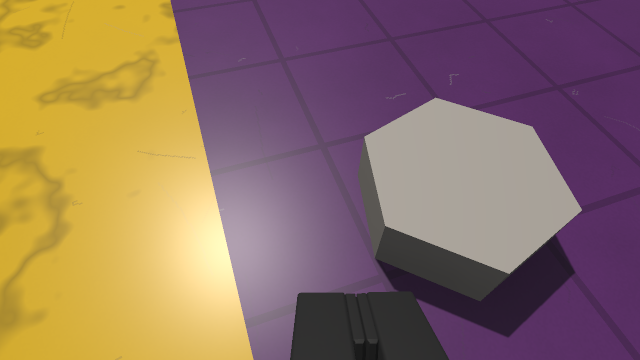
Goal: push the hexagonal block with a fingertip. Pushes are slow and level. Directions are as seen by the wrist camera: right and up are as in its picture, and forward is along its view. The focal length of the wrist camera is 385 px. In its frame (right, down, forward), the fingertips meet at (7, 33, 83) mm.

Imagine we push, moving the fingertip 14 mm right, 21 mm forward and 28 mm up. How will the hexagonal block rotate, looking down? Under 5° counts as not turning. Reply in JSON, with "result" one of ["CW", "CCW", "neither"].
{"result": "CW"}
